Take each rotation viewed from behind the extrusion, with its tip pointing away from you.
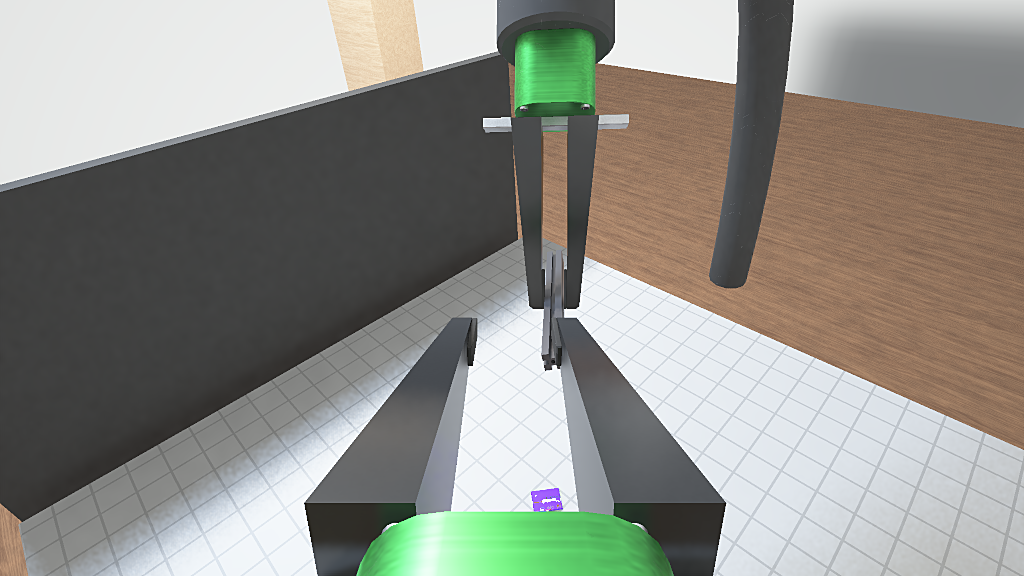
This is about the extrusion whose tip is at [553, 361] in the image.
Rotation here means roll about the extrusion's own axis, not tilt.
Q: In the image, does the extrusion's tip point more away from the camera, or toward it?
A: Toward
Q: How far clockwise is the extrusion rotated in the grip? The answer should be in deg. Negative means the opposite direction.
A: 10
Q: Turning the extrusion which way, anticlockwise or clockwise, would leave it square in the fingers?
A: Anticlockwise
